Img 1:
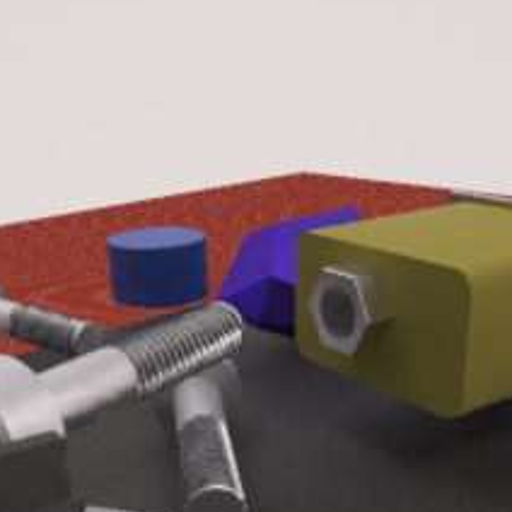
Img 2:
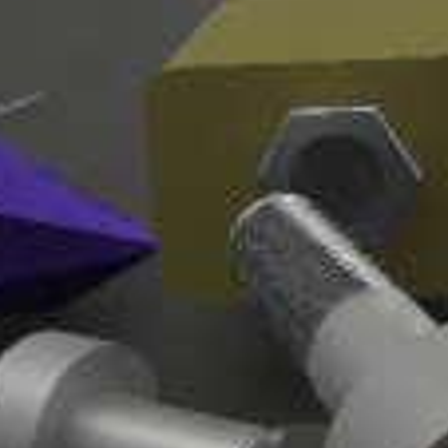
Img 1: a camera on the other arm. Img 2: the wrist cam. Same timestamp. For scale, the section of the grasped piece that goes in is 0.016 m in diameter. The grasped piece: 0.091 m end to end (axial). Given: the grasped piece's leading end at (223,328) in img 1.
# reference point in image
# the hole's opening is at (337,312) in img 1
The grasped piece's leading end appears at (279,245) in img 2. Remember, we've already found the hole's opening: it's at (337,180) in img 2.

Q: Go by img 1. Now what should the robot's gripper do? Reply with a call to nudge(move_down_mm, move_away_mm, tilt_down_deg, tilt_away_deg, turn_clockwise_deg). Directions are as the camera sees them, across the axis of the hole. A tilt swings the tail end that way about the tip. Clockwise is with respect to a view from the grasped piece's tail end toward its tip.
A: nudge(3.4, -4.3, -7, 20, 0)
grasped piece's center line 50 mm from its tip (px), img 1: (100,383)
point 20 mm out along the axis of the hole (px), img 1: (283,326)
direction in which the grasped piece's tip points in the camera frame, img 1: [0.58, -0.36, 0.73]
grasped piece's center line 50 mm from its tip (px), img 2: (386,371)
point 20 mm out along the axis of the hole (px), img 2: (326,217)
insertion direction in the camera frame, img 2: [0.07, -0.20, 0.98]
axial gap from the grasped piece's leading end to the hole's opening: 37.2 mm
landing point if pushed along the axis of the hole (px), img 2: (305,172)
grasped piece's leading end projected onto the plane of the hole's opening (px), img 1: (326,303)
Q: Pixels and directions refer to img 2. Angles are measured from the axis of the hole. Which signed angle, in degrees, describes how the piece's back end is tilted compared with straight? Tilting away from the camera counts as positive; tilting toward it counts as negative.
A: -8°
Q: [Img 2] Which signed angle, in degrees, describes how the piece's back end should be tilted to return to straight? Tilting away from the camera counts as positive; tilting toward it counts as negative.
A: +8°
